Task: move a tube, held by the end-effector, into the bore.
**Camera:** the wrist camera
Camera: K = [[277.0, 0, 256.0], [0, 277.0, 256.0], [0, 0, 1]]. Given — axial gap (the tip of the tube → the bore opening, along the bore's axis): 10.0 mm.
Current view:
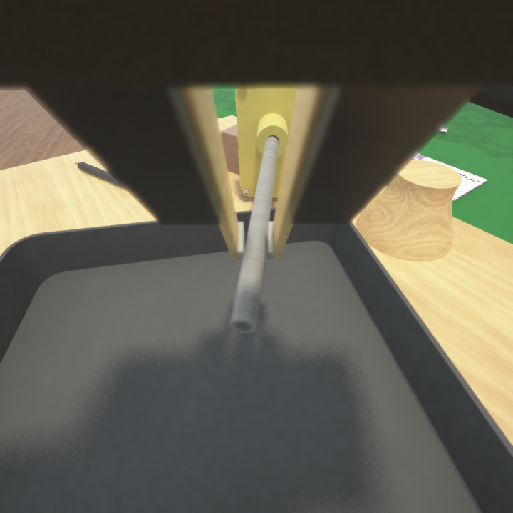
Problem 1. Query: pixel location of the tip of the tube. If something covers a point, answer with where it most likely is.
(271, 143)

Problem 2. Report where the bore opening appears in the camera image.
(272, 142)

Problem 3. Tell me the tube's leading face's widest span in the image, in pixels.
13 px

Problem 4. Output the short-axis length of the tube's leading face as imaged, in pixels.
13 px

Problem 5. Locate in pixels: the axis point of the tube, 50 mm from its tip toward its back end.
(265, 184)

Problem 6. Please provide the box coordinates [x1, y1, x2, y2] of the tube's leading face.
[265, 136, 278, 149]

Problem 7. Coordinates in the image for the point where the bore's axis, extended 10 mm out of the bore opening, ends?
(272, 148)

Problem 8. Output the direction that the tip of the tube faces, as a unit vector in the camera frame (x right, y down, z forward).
[0.11, -0.72, 0.69]

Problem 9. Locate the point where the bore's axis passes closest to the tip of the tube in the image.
(272, 148)

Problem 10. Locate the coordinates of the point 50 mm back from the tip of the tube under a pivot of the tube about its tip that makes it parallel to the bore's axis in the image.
(272, 180)

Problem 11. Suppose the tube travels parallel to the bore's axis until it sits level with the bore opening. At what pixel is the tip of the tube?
(271, 137)

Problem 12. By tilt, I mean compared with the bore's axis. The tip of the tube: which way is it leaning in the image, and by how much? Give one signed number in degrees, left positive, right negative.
-4.4°

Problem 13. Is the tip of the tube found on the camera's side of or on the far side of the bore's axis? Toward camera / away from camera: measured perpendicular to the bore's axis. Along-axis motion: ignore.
Camera's side

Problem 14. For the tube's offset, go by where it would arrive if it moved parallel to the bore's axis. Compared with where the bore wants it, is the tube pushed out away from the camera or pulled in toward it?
Pulled in

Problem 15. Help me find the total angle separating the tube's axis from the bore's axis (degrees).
4.9 deg
